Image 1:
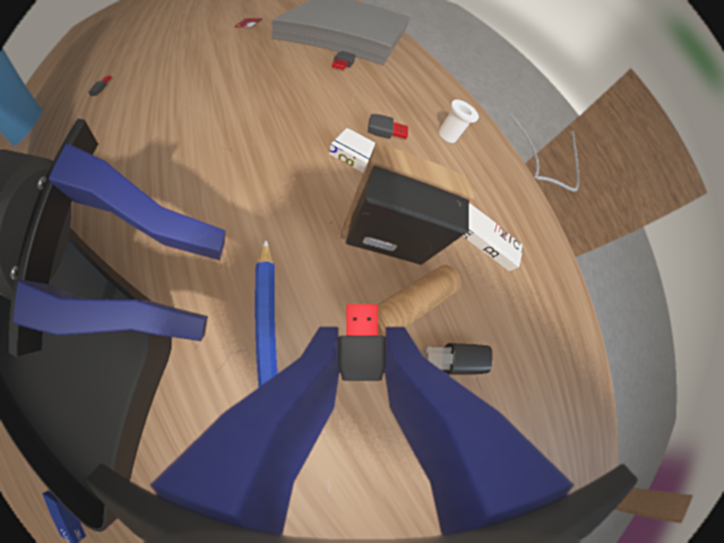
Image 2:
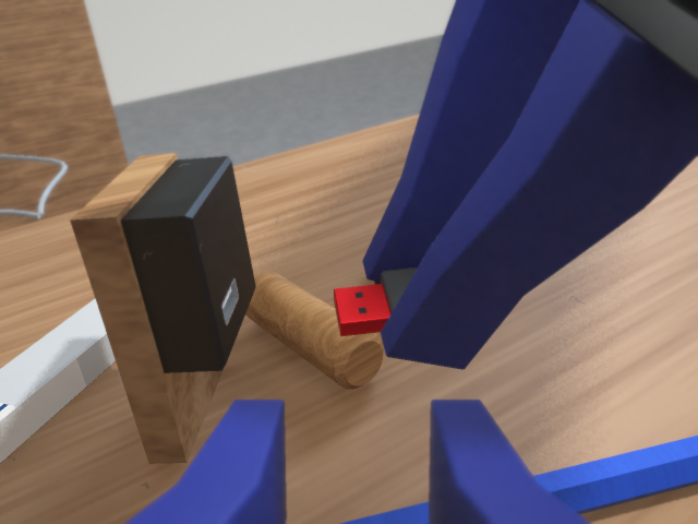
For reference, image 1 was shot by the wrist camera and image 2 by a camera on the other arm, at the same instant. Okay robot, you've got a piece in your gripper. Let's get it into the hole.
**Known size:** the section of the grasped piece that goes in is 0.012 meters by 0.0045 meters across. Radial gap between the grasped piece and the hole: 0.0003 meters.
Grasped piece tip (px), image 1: [362, 304]
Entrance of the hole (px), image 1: [379, 244]
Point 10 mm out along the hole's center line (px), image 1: [375, 266]
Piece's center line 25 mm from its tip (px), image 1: [362, 368]
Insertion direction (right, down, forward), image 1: [0.19, -0.93, 0.32]
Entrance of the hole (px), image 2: [230, 301]
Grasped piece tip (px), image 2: [336, 312]
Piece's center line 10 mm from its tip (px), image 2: [378, 307]
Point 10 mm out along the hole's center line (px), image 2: [271, 299]
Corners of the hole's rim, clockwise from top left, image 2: [234, 279], [238, 296], [226, 324], [222, 306]
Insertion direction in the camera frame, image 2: [-0.99, 0.06, 0.10]
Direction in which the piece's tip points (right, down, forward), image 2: [-0.99, 0.10, -0.12]
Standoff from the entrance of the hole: 25 mm
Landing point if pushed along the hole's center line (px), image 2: [231, 317]
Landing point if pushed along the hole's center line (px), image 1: [373, 245]

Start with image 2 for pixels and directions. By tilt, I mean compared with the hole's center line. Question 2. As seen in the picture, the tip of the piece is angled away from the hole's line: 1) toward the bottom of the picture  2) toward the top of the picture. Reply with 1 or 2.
1

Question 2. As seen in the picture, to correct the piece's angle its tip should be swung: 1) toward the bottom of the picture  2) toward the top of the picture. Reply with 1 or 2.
2

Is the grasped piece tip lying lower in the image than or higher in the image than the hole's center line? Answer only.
Lower

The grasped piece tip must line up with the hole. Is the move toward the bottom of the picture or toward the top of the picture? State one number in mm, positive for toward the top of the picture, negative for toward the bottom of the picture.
4

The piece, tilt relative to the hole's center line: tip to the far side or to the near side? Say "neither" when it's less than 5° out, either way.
Near side

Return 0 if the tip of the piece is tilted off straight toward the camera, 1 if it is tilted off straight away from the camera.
0

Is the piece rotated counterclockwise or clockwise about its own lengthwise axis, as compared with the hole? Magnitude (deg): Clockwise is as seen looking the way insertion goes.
Counterclockwise, 12.6°

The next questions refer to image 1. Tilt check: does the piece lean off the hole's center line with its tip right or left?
Left

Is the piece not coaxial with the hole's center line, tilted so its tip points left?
Yes
